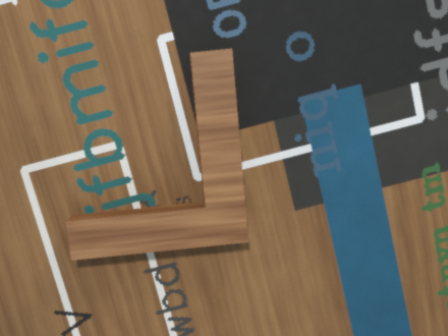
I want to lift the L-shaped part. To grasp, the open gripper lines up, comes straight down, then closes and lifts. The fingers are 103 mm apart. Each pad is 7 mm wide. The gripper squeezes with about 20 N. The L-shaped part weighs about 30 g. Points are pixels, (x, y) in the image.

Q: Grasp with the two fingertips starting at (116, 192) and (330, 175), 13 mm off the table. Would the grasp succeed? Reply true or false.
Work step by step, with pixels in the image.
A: Way in: clear.
The fingers overlap it by 4 mm from their tips.
Width at the pads: 18 mm
Once gripped, the pads press on it head-on.
Weight: about 30 g
Center of mass: (184, 183), 19 mm horizontally from the middle of where it's gripped
The pads can hold that.
Answer: true
